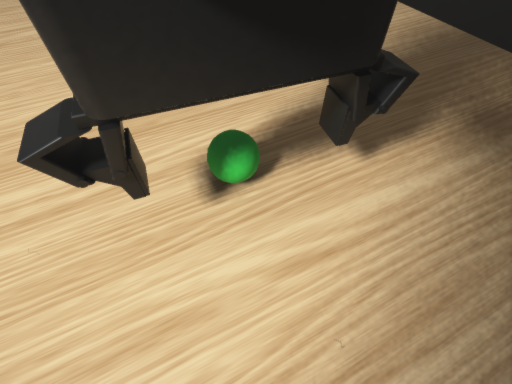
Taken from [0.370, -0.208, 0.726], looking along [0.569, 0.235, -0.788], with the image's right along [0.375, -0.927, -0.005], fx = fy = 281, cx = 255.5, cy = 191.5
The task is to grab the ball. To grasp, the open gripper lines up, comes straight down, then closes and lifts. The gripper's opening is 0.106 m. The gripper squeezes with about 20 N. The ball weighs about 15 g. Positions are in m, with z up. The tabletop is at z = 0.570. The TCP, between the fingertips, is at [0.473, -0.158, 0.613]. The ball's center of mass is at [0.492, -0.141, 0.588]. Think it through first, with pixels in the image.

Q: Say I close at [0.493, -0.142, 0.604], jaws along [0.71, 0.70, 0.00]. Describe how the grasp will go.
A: Open fingertips: [210, 94] and [267, 199]
Their height above the table: 0.034 m
Way in: clear.
The fingers overlap it by 0.002 m from their tips.
They meet a corner or a slope.
That's too steep for friction to hold.
Answer: It slips out as the fingers close.
